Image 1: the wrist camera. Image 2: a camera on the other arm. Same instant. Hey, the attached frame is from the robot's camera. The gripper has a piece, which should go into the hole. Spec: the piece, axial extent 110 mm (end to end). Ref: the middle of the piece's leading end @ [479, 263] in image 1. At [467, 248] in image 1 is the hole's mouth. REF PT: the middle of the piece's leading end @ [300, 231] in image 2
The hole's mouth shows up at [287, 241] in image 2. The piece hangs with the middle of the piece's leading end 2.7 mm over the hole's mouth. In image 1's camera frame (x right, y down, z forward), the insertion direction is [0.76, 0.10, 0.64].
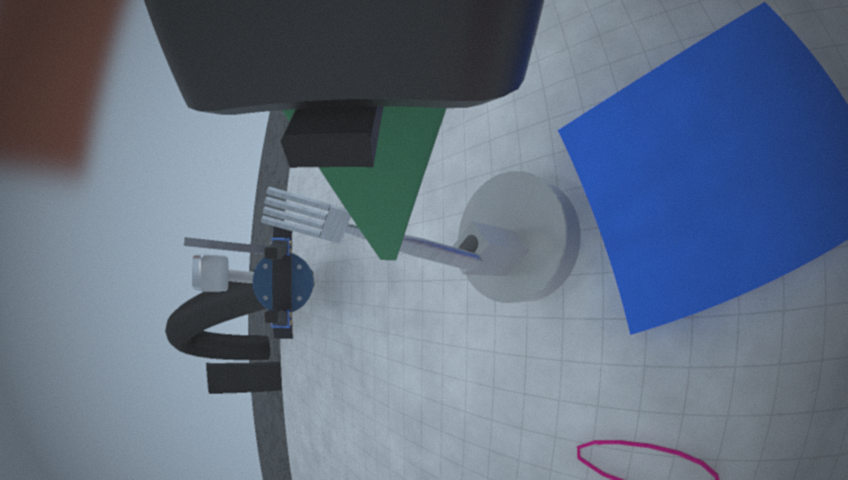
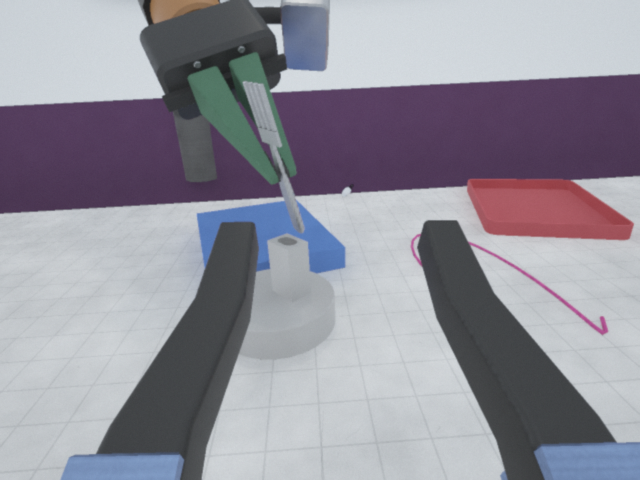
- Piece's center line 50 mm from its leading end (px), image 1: [390, 239]
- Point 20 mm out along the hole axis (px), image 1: [441, 244]
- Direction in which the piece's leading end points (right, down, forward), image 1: [0.89, 0.25, 0.38]
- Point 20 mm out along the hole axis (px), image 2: [285, 214]
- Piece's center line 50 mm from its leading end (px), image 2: [281, 173]
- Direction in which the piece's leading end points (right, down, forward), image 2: [0.21, 0.75, 0.62]
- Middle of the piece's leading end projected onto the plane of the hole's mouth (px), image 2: [300, 234]
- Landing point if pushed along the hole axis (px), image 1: [482, 263]
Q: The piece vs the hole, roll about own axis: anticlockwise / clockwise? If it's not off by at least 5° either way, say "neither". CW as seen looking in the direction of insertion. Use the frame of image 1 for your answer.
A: neither
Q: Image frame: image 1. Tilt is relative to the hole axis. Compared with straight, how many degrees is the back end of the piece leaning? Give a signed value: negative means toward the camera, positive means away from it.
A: +17°
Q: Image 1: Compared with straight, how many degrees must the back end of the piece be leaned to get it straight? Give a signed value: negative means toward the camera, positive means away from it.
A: -17°
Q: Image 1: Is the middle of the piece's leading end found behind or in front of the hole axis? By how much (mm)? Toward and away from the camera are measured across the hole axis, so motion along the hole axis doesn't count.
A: In front, 12 mm
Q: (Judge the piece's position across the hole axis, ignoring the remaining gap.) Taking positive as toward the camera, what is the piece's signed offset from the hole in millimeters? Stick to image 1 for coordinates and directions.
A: +12 mm
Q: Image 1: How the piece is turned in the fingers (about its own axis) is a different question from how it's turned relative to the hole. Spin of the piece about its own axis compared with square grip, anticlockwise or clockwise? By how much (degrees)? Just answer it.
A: Anticlockwise, 18°
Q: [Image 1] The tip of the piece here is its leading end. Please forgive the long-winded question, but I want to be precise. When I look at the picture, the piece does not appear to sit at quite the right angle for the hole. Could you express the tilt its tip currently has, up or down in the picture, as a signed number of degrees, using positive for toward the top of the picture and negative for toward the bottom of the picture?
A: -8°
